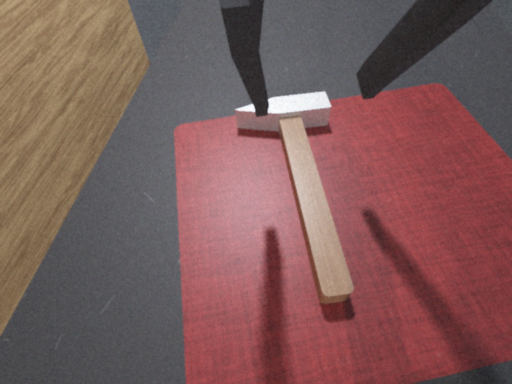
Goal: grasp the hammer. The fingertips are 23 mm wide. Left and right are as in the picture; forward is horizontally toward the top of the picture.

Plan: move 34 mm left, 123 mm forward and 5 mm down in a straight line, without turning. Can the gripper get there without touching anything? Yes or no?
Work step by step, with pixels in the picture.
Path of the gripper's tip: (312, 93) to (265, 21)
Height above the table: 98 mm to 93 mm
Nothing is in the way.
Answer: Yes
